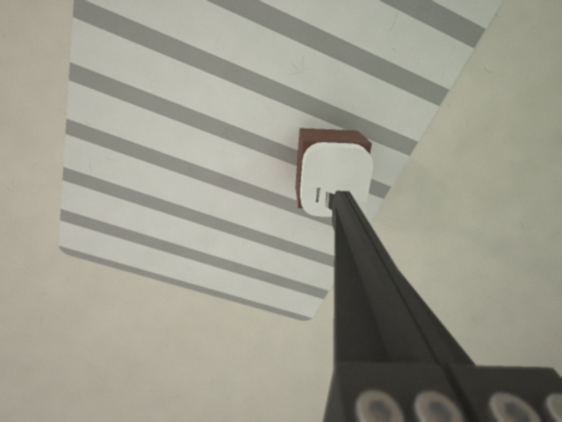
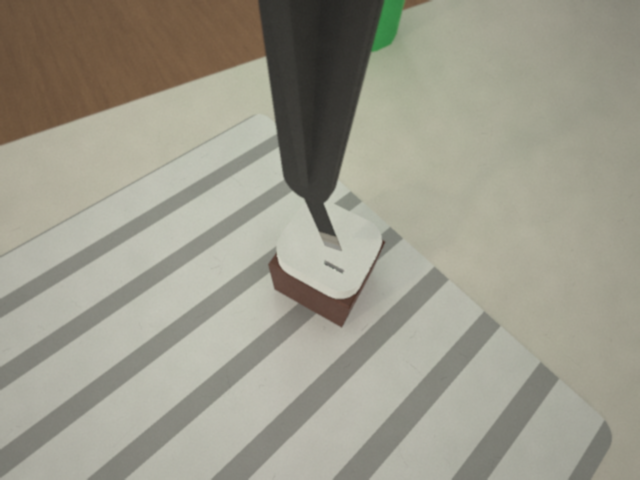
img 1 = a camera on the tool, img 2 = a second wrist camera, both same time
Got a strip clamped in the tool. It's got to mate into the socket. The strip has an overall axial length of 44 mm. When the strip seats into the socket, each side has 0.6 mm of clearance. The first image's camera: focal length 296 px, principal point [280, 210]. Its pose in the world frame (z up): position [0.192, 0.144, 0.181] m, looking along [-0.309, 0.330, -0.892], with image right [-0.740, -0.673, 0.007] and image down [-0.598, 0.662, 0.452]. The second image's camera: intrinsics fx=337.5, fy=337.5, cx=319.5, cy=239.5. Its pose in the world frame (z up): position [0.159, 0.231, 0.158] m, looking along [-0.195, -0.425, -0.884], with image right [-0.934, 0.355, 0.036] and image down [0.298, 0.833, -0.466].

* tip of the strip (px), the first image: [326, 199]
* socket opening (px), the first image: [318, 195]
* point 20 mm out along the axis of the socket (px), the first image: [322, 211]
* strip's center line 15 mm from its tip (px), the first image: [331, 201]
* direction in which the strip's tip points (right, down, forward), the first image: [-0.01, -0.12, 0.99]
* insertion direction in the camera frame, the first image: [-0.01, -0.45, 0.89]
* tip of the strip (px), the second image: [333, 248]
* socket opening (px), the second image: [334, 266]
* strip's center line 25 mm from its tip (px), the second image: [316, 208]
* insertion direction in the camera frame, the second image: [-0.04, 0.47, 0.88]
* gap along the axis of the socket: 10.5 mm
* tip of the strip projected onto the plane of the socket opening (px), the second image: [331, 258]
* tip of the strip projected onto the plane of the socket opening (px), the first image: [323, 191]
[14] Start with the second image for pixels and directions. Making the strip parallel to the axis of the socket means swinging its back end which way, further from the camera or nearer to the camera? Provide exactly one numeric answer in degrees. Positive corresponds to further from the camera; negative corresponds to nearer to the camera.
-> -7
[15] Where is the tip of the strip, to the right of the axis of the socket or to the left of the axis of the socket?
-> left
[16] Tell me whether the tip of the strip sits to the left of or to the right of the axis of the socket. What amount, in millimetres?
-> left, 1.6 mm
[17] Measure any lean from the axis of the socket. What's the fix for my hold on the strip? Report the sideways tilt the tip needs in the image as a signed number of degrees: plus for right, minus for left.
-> -19°
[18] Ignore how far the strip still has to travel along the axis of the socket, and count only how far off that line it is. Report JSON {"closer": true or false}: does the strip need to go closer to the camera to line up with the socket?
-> {"closer": true}
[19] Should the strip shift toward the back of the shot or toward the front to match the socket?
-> Toward the front
